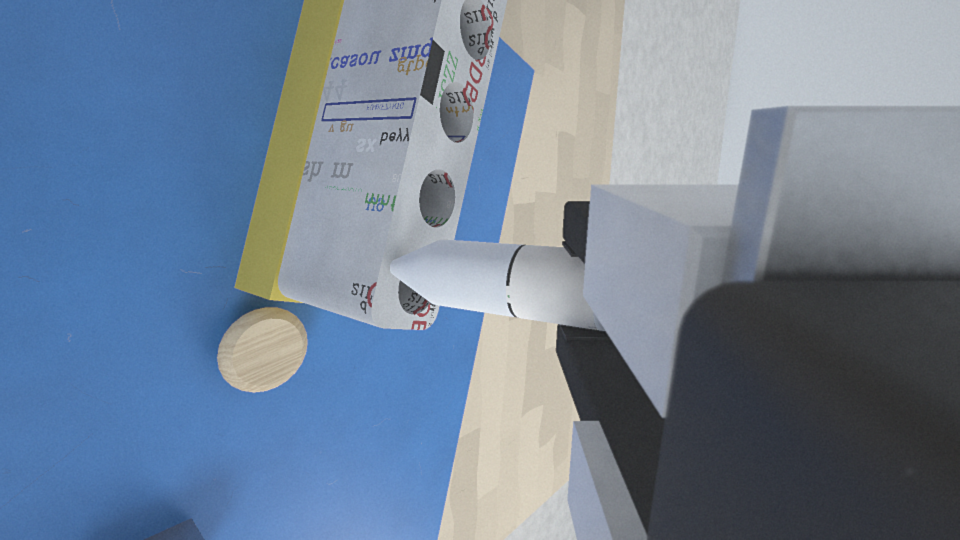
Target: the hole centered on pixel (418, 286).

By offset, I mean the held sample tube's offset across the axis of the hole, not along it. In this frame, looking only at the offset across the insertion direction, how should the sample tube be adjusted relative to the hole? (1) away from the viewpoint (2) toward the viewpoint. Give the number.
1
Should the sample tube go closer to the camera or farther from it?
Farther
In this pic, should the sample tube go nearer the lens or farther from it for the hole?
Farther
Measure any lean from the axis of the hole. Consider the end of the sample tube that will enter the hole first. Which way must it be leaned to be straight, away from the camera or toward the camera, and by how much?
Away from the camera, 3°
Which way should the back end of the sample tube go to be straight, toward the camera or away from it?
Toward the camera, by 3°.
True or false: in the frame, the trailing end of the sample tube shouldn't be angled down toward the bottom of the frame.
False
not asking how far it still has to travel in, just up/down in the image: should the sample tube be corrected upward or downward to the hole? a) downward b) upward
a
